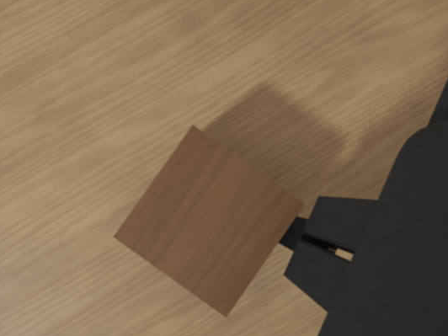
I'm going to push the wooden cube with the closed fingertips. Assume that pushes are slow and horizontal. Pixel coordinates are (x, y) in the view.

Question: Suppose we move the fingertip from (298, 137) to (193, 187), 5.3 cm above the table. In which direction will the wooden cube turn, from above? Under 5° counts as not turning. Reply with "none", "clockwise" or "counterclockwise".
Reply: counterclockwise
